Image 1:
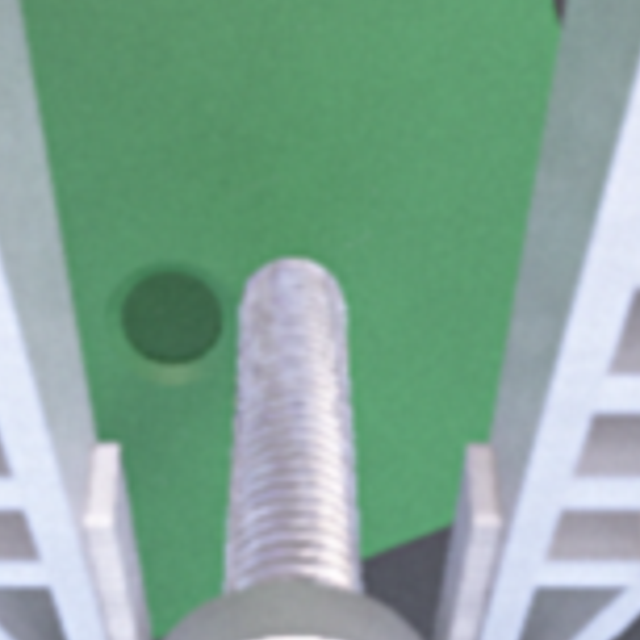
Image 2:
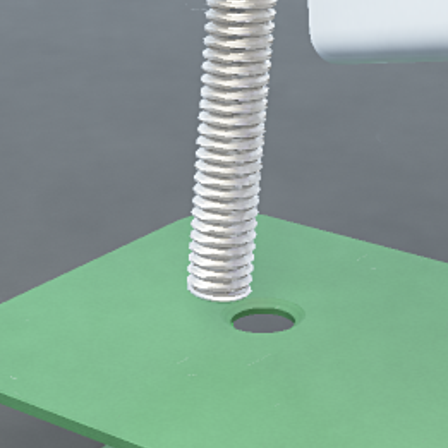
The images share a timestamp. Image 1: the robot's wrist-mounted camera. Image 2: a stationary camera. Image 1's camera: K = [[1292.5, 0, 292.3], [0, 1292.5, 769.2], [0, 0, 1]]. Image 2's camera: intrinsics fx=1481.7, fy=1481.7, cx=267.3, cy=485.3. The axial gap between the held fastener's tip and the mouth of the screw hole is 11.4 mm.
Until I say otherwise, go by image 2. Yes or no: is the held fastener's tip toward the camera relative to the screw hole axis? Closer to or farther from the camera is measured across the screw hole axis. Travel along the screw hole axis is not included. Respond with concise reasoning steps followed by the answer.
Image 2: tip at (218, 290), screw hole at (262, 314)
Image 1: tip at (292, 306), screw hole at (172, 325)
Let g be the gap along the axis, d the offset away from image 2's camera, and s the offset to the right in image 2
s ≈ -8.3 mm
In image 2 it looks 4.5 mm out along the axis: 0.91 g + 0.42 d + 0.01 s = 4.5
In image 1 it looks -1.8 mm out along the axis: 0.49 g + 0.77 d - 0.4 s = -1.8
Solving: g = 11.5 mm, d = -14.0 mm
So: Yes
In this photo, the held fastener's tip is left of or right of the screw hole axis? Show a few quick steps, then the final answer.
Tip at (218, 290), screw hole at (262, 314)
Gap along the axis ≈ 11.4 mm
Pushed straight in, it lands at (220, 346)
Its miss has a component of 43.4 px left
Scale that way ≈ 5.21 px/mm
Offset = 43.4 / 5.21 = 8.3 mm
So: Left
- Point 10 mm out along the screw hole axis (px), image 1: (174, 369)
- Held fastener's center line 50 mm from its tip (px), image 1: (292, 578)
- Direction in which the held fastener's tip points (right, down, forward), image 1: [0.00, -0.72, 0.69]
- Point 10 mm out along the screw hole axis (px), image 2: (262, 267)
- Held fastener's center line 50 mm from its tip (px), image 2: (240, 14)
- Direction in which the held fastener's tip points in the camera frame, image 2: [-0.09, 0.85, 0.51]
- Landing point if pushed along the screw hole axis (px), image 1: (284, 257)
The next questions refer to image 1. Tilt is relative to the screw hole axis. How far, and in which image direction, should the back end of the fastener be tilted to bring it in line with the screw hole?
5° to the right
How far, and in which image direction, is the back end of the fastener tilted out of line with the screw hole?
5° to the left
